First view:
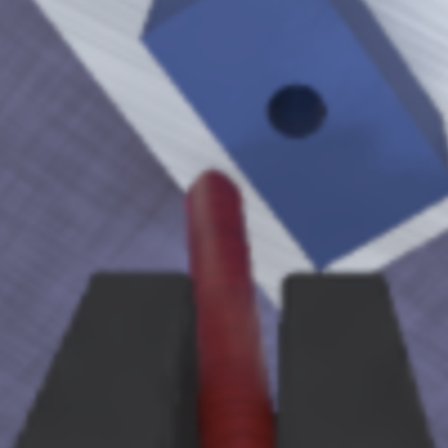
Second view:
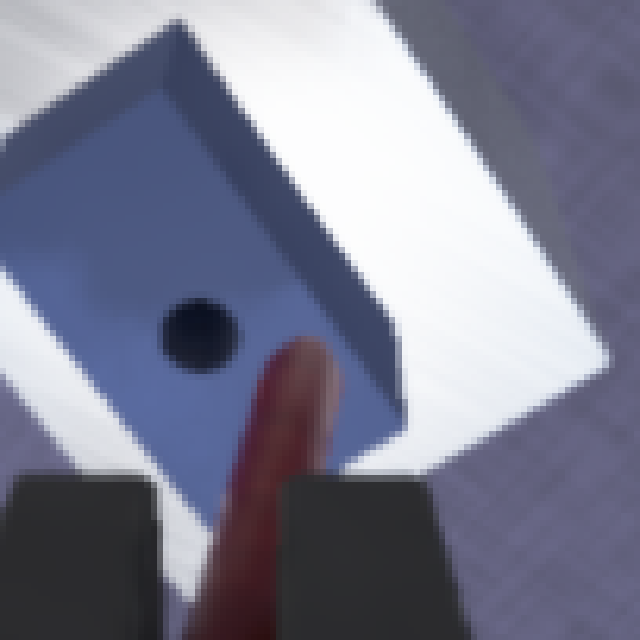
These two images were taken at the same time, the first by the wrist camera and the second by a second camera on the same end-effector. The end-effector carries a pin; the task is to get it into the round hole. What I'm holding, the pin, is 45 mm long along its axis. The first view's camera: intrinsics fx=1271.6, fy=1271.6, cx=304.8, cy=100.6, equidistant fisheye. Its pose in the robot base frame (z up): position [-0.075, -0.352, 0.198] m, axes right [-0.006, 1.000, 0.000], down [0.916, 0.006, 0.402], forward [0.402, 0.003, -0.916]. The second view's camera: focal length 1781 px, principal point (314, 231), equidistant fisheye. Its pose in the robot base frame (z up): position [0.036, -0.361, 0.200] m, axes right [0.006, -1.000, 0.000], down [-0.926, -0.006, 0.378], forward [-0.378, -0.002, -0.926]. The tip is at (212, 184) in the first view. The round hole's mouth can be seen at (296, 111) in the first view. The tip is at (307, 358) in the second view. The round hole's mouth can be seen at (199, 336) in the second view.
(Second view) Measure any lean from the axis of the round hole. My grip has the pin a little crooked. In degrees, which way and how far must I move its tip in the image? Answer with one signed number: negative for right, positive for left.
6°
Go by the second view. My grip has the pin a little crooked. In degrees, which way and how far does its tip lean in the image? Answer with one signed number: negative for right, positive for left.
-6°
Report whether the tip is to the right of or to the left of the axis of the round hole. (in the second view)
Right
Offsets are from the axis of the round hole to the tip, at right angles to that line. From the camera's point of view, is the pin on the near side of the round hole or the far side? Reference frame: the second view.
The near side.
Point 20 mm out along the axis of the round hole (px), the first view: (295, 203)
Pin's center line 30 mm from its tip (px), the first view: (230, 363)
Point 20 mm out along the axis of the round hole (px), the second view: (182, 469)
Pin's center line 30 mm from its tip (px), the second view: (244, 601)
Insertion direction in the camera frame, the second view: [0.00, -0.38, 0.93]
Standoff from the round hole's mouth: 10.3 mm
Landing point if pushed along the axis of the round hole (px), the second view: (307, 297)
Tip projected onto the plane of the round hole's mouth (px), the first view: (218, 139)
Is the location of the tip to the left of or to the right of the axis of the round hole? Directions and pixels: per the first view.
Left
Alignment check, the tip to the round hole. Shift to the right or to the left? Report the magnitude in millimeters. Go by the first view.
Right, 7.8 mm
